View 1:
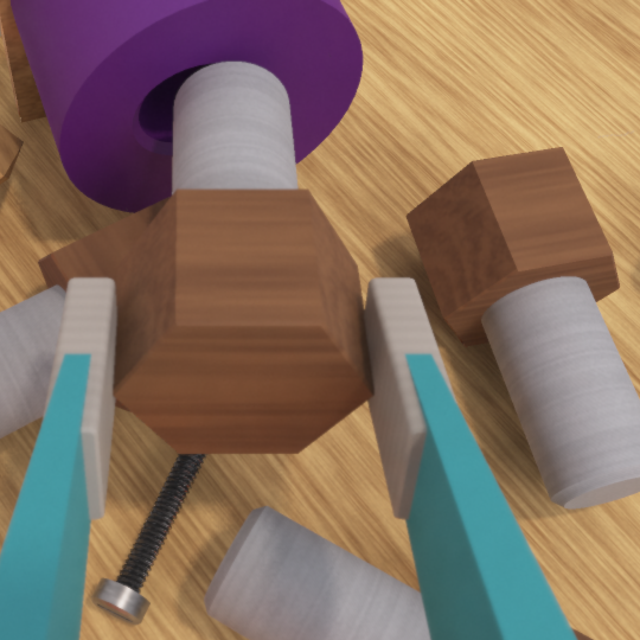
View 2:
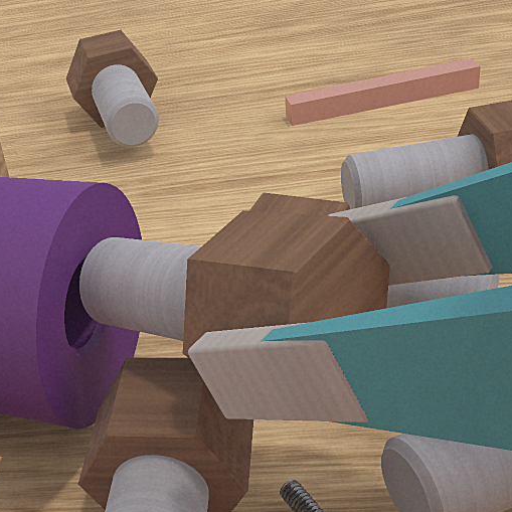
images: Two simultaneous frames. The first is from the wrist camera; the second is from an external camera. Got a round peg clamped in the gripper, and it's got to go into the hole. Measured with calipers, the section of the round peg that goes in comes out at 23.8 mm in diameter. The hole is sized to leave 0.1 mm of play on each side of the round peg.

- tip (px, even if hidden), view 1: (231, 104)
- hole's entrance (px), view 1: (195, 111)
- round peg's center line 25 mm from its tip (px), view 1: (234, 187)
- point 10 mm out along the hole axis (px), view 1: (210, 148)
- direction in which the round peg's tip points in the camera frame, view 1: [0.00, -0.79, 0.61]
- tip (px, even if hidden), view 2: (107, 280)
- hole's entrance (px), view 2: (88, 306)
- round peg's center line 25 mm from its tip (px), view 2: (175, 291)
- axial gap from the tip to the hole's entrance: 3.8 mm
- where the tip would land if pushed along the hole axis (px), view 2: (94, 278)
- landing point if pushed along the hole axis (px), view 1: (225, 90)
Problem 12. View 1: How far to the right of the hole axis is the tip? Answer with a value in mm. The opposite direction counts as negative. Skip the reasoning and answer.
7.4
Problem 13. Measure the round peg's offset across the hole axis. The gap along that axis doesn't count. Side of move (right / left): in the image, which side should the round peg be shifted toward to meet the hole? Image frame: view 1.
Left
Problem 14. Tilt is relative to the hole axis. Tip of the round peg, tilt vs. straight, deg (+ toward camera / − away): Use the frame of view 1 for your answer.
-17°
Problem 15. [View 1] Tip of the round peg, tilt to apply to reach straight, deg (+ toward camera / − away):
17°
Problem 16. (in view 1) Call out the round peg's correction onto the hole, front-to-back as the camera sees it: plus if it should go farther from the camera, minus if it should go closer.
+2.5 mm
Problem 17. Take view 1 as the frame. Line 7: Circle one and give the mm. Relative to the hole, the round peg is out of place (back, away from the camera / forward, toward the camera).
Forward, toward the camera, 2.5 mm
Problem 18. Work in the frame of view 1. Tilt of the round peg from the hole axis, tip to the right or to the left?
right
